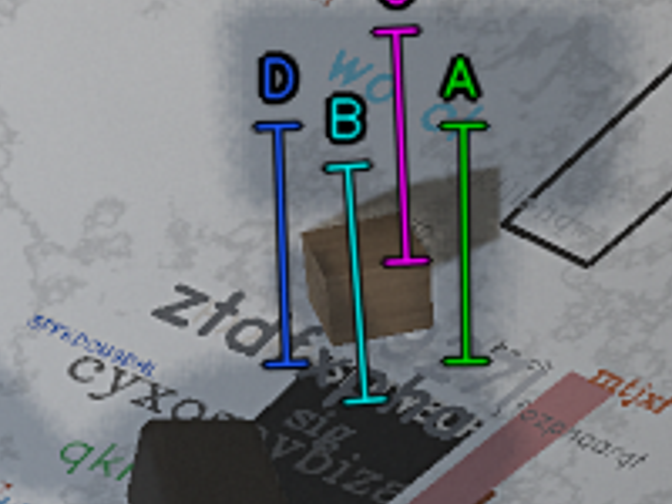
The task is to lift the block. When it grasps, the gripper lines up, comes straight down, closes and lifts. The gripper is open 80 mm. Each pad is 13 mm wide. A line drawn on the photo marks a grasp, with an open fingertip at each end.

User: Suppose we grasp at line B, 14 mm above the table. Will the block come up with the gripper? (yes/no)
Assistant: yes
